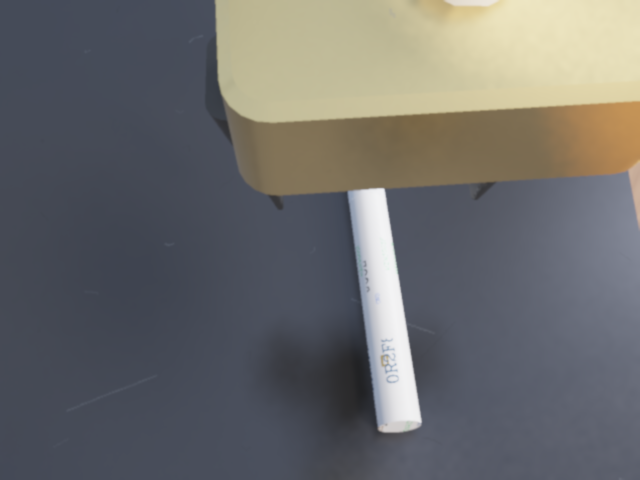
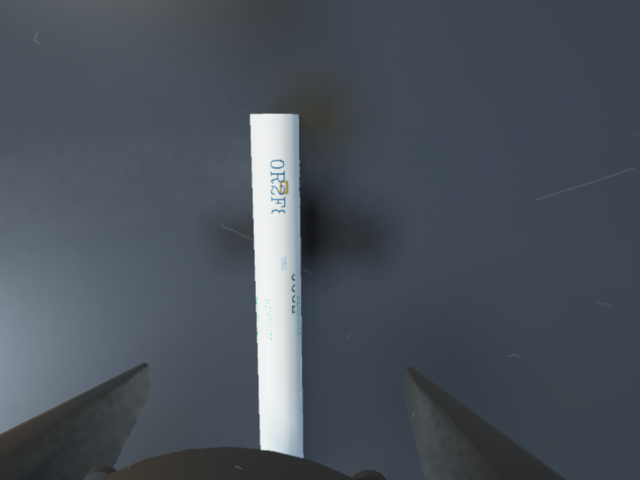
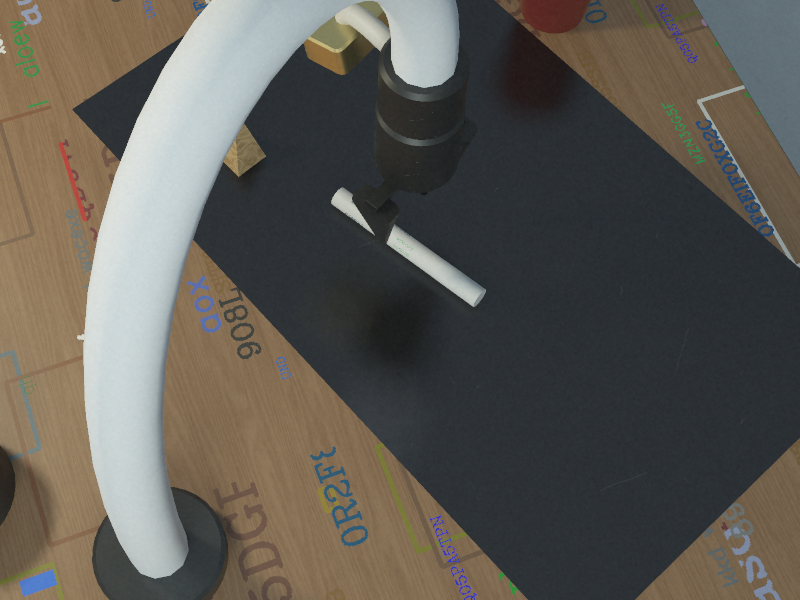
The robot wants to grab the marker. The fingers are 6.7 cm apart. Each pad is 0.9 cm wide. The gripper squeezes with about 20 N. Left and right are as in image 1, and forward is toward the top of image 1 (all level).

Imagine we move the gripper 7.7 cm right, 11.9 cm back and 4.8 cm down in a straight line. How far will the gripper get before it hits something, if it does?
All the way
